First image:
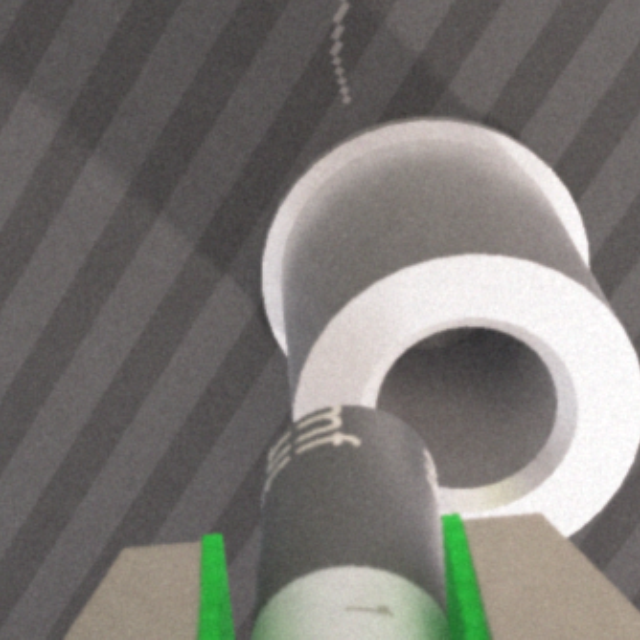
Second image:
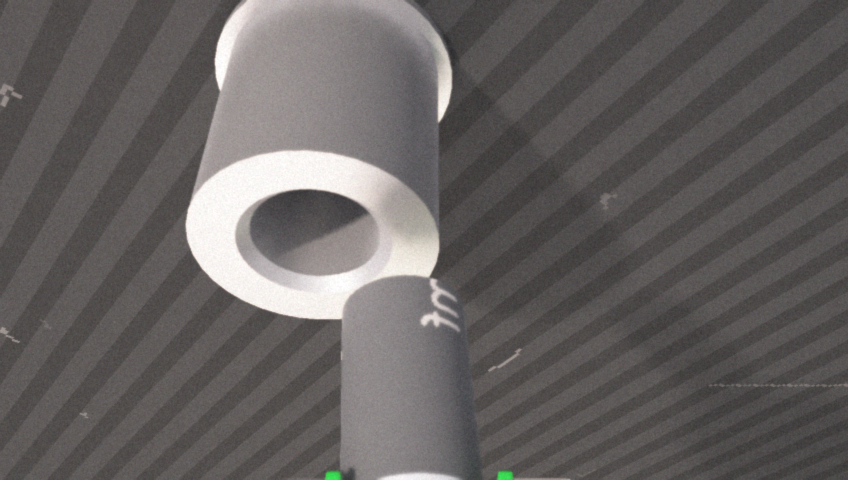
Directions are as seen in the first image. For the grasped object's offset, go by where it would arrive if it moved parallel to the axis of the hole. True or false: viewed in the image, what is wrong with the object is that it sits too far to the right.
False

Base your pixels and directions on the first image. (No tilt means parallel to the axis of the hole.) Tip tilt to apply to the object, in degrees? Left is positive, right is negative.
+4°

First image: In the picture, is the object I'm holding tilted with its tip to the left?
No
